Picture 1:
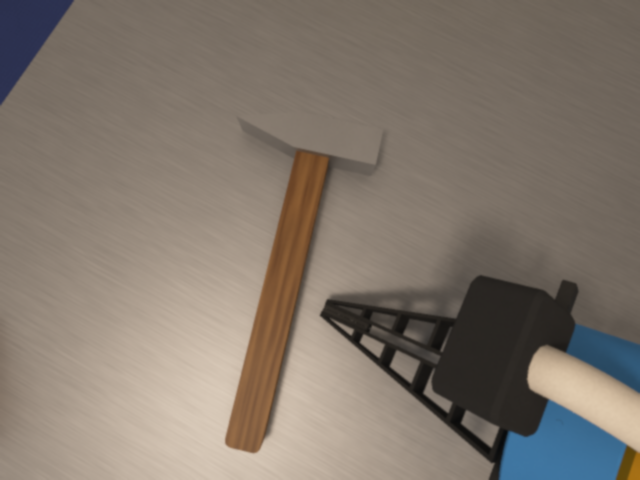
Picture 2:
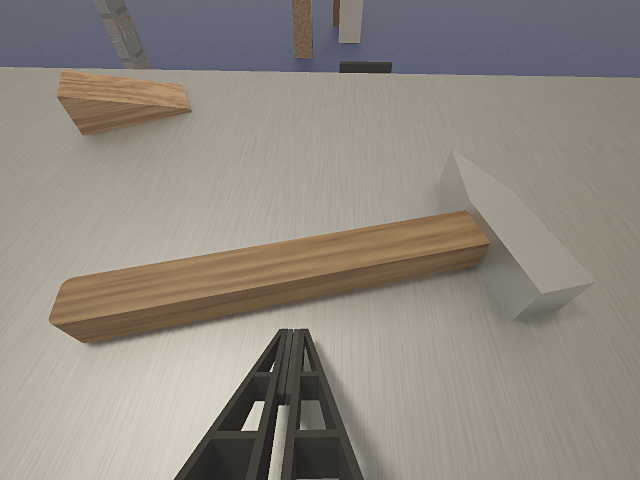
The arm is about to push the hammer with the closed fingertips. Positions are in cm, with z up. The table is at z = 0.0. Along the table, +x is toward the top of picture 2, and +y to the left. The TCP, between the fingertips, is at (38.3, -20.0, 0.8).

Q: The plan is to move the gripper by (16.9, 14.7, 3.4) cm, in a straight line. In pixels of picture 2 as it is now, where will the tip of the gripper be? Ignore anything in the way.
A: (76, 59)

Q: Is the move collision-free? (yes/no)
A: no
